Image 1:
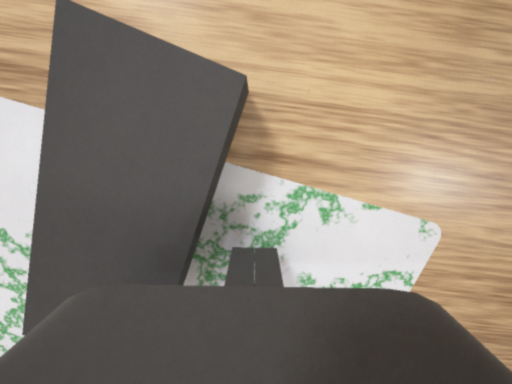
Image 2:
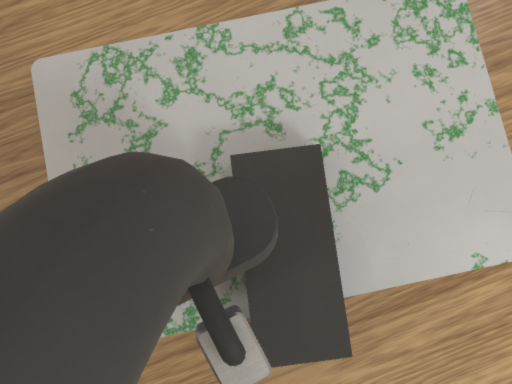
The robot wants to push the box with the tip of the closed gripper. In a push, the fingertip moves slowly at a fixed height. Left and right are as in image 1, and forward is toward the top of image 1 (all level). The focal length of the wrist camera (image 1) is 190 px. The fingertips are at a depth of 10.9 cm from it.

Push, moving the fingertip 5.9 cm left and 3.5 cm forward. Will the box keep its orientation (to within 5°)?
No
